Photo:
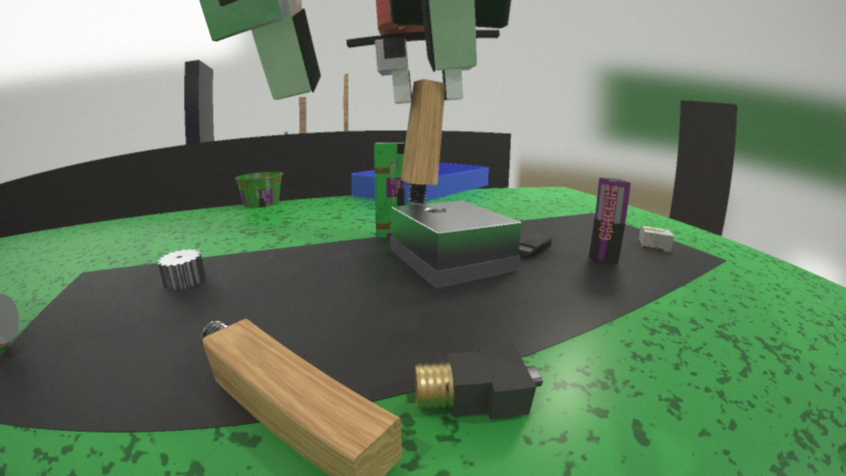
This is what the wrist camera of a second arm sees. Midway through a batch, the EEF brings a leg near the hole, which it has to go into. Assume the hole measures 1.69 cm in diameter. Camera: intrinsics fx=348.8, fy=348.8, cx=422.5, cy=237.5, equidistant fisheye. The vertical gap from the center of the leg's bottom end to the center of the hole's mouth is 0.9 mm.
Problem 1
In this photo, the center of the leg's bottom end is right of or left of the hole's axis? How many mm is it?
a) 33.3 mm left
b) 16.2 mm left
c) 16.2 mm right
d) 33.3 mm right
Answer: b
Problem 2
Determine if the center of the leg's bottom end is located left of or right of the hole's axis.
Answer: left
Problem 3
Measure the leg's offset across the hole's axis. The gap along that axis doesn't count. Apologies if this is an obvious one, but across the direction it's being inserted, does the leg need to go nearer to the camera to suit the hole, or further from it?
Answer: nearer
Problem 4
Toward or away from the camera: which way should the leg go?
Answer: Toward the camera
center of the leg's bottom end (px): (416, 203)
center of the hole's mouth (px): (436, 210)
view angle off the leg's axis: 80 degrees
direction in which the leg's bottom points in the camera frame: [-0.11, 0.96, 0.27]
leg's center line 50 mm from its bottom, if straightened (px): (417, 144)
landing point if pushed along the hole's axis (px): (416, 204)
